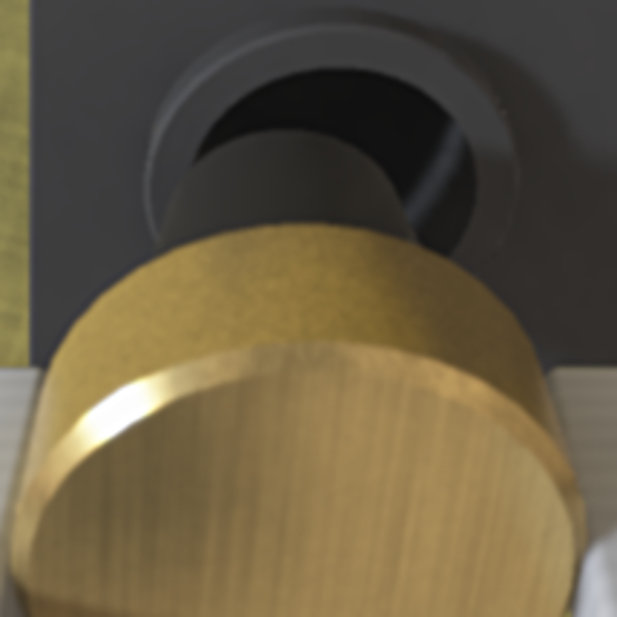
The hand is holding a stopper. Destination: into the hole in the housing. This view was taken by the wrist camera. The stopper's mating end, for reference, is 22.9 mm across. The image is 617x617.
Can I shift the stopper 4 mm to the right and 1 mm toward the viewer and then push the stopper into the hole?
Yes. It's already straight, so go ahead.
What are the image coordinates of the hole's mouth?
(333, 194)
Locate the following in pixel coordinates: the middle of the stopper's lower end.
(284, 231)
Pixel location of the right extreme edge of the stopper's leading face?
(402, 221)
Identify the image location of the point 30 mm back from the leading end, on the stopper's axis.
(301, 563)
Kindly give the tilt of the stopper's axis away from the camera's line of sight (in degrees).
37°
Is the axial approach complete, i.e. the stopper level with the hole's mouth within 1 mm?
No
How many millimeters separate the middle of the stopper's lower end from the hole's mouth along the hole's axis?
3 mm
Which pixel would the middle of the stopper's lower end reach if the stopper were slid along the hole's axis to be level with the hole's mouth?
(282, 206)
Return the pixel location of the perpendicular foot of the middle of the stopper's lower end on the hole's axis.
(336, 219)
